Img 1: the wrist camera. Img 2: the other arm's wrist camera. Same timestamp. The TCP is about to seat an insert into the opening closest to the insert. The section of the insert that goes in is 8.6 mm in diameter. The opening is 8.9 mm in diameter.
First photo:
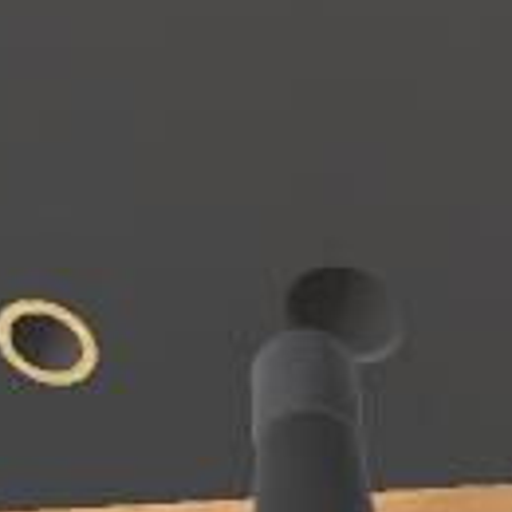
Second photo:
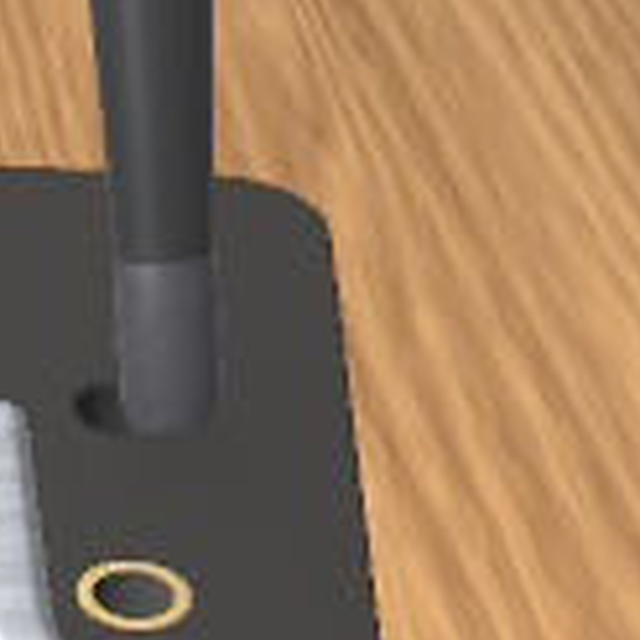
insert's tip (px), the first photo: (303, 365)
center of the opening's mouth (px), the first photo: (345, 316)
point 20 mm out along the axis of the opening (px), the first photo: (277, 485)
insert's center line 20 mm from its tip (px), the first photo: (312, 495)
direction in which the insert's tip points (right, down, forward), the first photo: [0.00, -0.59, 0.81]
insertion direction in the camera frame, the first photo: [0.29, -0.73, 0.62]
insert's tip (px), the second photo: (173, 423)
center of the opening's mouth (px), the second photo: (129, 406)
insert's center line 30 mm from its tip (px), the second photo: (154, 69)
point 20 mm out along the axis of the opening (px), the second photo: (147, 203)
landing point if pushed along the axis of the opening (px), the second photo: (172, 436)
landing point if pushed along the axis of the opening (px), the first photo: (308, 354)
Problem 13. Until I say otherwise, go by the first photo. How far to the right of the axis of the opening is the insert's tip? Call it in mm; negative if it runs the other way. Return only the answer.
-1.6
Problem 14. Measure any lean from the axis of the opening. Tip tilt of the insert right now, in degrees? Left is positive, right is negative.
+12°
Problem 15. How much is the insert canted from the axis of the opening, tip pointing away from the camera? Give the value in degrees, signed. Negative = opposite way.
17
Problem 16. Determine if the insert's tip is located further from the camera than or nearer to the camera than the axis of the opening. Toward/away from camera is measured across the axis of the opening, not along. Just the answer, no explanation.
further
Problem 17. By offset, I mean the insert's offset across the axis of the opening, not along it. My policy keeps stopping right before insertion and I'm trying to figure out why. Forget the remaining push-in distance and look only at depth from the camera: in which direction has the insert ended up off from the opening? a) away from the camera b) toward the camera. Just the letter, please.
a
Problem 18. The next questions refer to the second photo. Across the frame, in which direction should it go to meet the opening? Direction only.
left
